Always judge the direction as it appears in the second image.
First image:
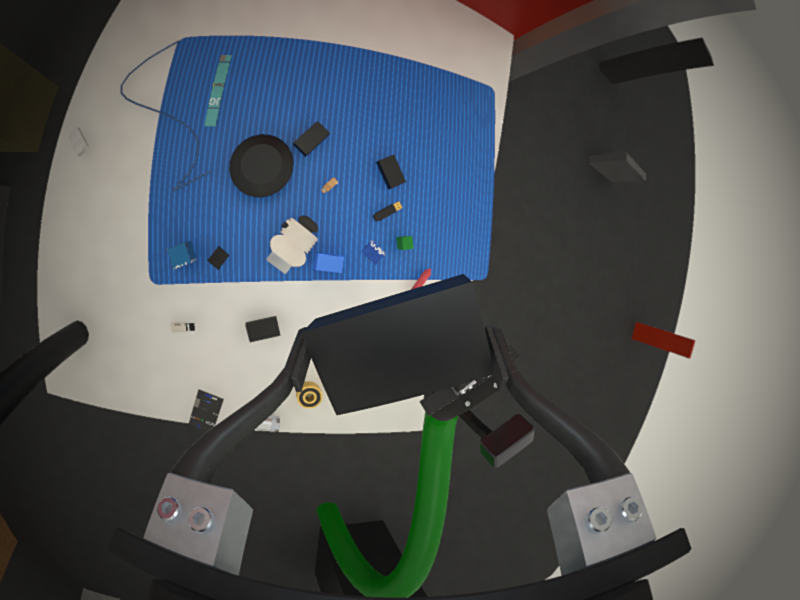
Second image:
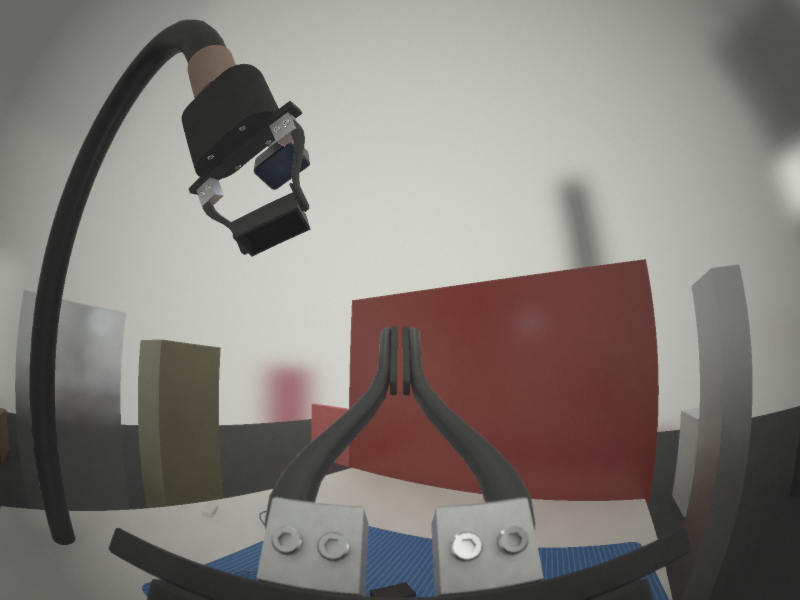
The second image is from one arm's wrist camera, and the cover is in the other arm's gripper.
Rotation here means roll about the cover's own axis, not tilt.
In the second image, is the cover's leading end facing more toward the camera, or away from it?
toward
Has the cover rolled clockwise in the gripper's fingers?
yes
